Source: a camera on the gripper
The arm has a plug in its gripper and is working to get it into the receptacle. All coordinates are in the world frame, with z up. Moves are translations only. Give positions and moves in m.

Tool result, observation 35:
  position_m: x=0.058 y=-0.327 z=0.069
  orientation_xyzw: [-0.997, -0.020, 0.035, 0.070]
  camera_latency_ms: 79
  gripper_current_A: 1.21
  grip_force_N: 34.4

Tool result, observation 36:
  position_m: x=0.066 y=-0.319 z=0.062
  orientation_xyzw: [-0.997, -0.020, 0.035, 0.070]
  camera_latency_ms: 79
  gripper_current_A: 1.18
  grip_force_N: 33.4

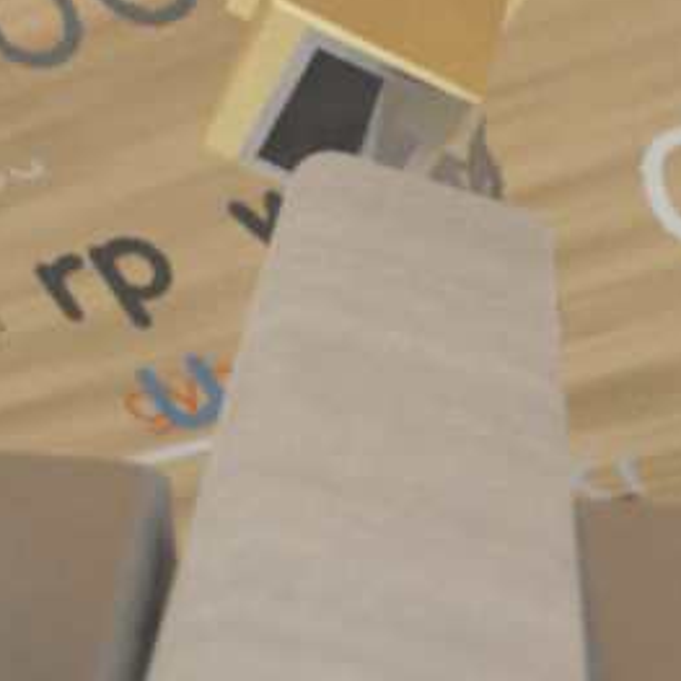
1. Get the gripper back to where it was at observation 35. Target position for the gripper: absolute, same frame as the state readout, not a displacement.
x=0.058 y=-0.327 z=0.069
